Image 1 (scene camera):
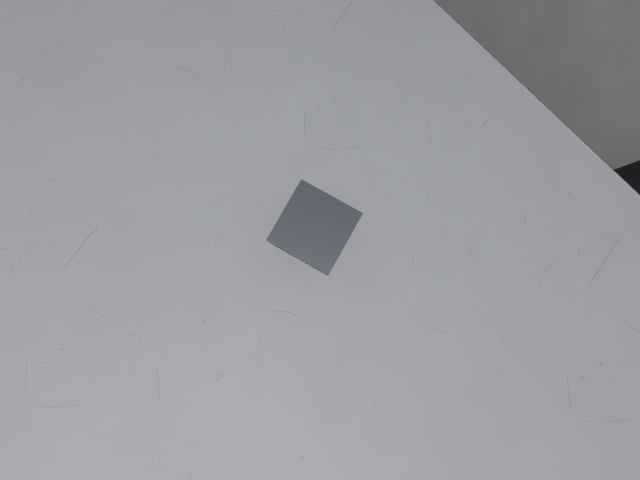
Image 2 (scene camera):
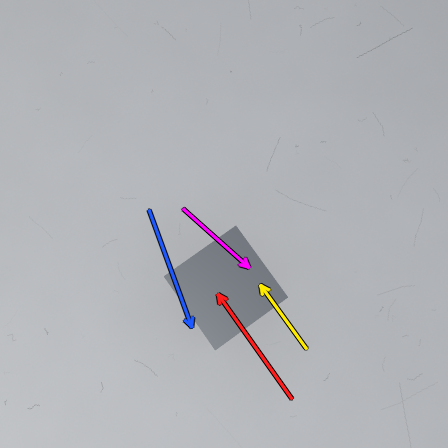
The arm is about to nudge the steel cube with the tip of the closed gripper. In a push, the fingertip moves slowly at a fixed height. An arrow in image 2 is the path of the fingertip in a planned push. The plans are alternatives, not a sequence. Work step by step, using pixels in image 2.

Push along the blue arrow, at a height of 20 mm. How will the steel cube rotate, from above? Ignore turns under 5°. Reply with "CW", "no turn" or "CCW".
Center of mass: (225, 289)
Path: (149, 210) to (191, 326)
Looking along the push, its line passes 18 mm right of the center of mass.
Pushing on the right turns it counterclockwise.
Answer: CCW

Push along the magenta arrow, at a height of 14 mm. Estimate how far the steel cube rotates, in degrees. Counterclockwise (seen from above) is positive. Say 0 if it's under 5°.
Center of mass: (225, 289)
Path: (183, 209) to (248, 267)
Looking along the push, its line passes 13 mm left of the center of mass.
Pushing on the left turns it clockwise.
Answer: -42
